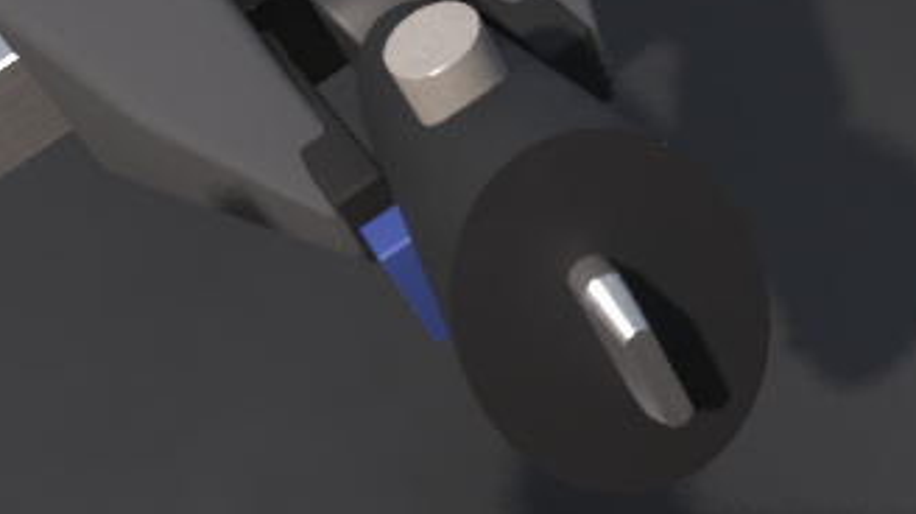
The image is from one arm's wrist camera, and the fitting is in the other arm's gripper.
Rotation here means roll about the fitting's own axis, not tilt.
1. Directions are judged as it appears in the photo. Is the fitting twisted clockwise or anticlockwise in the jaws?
anticlockwise
